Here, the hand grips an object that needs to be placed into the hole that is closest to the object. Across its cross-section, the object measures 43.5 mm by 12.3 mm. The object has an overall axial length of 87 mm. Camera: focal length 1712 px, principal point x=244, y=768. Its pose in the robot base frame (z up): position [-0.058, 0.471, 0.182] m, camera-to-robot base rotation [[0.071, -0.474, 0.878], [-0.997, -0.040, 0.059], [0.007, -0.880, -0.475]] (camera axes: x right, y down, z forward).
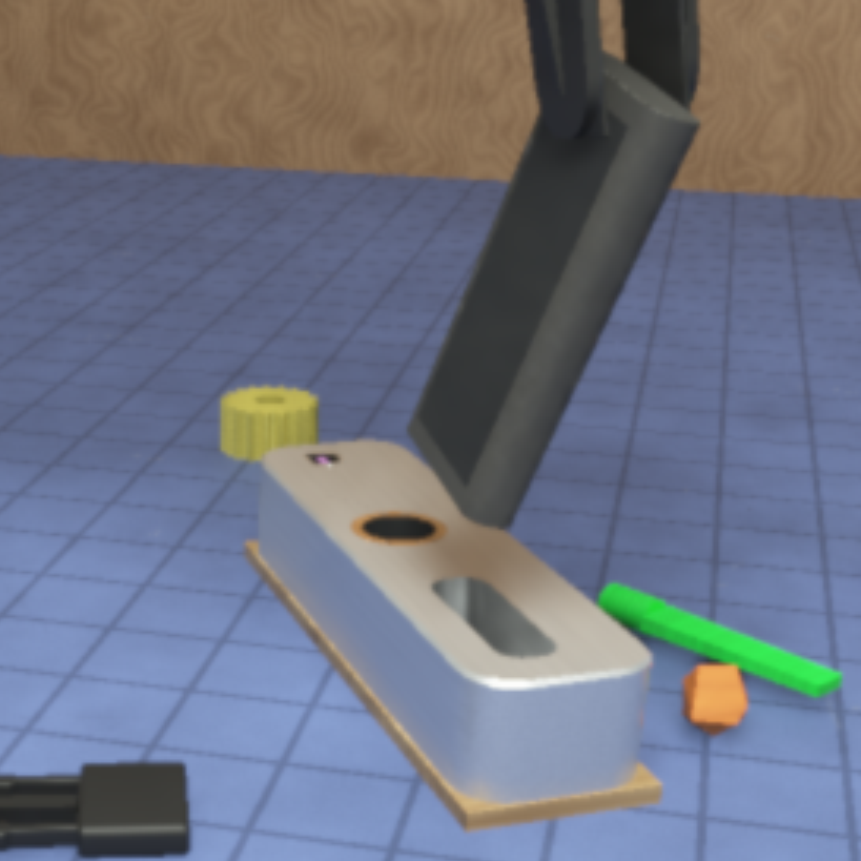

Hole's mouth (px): x=491, y=615
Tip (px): x=456, y=476
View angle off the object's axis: 68°
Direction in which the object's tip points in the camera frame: [-0.32, 0.77, 0.55]
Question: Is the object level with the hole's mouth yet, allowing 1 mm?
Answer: No
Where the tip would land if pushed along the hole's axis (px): x=448, y=598
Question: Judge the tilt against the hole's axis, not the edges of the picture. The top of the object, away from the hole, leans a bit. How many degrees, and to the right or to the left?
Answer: 19° to the right
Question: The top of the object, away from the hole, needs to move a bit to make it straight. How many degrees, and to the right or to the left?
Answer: 19° to the left
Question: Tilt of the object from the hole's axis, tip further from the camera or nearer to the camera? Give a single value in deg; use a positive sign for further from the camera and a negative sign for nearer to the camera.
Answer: 4
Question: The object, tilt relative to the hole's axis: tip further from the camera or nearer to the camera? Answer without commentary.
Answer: Further
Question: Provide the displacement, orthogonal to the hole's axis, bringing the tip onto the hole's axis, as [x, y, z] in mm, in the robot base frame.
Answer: [-9.1, -9.2, 0.0]
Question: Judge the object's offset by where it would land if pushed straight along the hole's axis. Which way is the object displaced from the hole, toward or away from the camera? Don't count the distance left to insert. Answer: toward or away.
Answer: away
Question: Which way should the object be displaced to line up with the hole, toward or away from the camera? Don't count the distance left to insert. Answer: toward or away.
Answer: toward
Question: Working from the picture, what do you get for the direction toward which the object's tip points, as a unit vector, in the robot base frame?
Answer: [0.09, 0.32, -0.94]
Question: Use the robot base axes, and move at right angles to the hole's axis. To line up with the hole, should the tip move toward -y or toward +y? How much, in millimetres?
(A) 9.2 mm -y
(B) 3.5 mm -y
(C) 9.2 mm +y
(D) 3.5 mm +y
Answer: A
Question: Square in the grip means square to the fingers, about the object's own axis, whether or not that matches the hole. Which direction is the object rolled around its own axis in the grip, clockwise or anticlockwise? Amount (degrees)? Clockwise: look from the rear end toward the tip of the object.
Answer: 4° clockwise
